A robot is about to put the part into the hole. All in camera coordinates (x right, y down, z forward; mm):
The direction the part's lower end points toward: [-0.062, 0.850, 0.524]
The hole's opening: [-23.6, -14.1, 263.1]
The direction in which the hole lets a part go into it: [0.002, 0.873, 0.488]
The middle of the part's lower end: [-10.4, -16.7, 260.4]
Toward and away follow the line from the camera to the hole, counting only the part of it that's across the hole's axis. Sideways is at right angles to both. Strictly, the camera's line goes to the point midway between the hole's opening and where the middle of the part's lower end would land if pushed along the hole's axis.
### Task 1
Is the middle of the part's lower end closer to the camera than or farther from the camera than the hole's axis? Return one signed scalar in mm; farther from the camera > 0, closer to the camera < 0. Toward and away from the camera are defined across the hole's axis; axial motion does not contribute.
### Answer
-2
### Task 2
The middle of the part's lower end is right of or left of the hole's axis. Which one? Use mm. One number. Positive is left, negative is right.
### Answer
-13
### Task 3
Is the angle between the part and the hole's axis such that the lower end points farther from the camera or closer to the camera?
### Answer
farther
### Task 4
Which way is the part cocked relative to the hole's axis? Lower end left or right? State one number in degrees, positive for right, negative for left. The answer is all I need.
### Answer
-3.5
